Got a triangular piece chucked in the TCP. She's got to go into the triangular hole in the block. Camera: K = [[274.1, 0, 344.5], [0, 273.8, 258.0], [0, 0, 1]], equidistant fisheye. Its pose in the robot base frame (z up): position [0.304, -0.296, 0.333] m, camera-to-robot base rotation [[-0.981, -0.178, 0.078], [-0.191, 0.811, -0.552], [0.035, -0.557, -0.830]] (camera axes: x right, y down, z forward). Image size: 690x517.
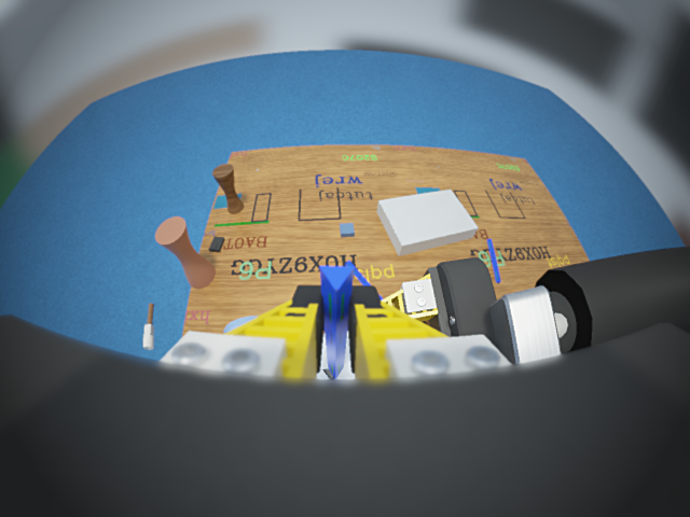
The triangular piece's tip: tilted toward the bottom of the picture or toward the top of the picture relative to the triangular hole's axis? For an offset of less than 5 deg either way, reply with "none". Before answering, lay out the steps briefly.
Tip at (335, 371)
50 mm back along its center line: (336, 333)
If it were straight, that would be at (339, 373)
The difference has a component of 40.5 px toward the top of the picture
At about 2.97 px/mm, that's 40.5 / 2.97 = 13.6 mm
Its rear end leans asin(13.6 / 50) = 16° that way, so its tip points toward the bottom of the picture
So: Down
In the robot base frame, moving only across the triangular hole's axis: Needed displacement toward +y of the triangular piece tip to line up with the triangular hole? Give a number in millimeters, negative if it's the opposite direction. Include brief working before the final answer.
Move to the right ≈ -2.1 mm, along [-0.98, -0.20, -0.02]
Move toward the bottom of the picture ≈ 1.1 mm, along [-0.19, 0.96, -0.19]
y: -2.1 × -0.2 + 1.1 × 0.96 = 1.5 mm
So: 1.5
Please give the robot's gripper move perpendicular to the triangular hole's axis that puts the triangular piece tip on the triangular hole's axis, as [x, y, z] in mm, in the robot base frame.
[1.9, 1.4, -0.2]
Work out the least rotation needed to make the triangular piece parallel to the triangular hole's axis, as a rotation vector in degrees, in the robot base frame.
[-15, -4, 0]
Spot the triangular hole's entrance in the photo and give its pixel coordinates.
(331, 373)
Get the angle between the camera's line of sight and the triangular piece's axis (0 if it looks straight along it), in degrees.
15 deg
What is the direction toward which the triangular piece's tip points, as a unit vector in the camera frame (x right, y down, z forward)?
[-0.03, 0.62, 0.78]
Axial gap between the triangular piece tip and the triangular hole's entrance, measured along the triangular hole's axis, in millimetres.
Can't tell exactly from nearly end-on: roughly 0 to 7 mm. A side view would settle it.
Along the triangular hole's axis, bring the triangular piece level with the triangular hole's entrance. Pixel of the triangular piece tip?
(335, 371)
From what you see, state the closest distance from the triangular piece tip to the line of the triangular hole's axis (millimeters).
2.4 mm
